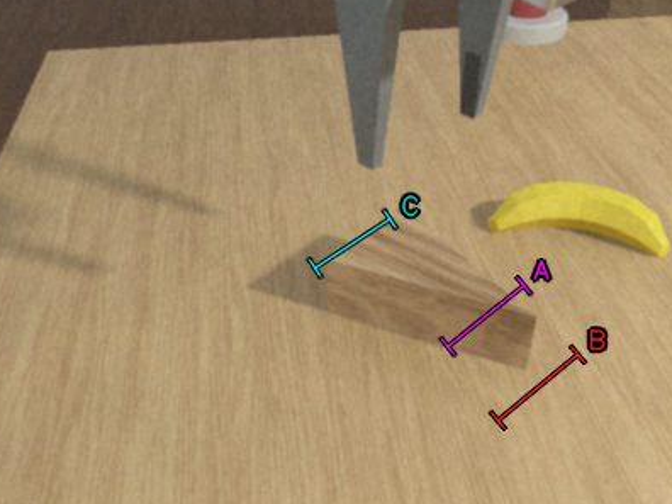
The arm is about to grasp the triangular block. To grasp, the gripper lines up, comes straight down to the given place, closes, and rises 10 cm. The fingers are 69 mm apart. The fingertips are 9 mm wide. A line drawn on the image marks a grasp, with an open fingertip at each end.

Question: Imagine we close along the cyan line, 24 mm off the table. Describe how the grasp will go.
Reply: The fingers miss it, and close on air.
